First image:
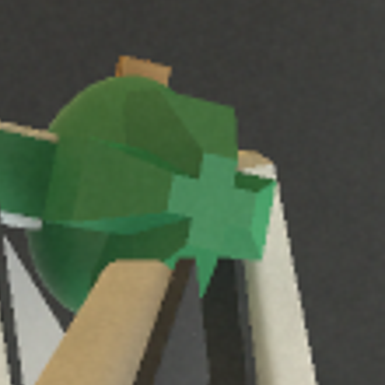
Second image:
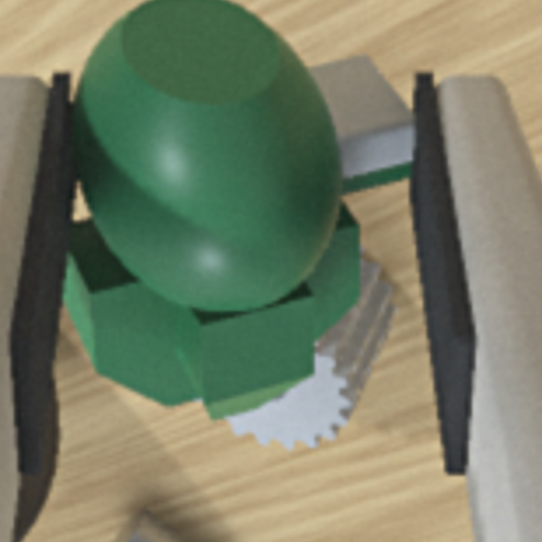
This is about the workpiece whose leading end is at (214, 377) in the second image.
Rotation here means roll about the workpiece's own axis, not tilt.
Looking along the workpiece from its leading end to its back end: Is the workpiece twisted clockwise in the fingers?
Yes
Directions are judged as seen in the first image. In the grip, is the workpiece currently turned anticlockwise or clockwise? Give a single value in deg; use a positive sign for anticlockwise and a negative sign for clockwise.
-21
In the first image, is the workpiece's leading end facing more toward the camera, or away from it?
Toward
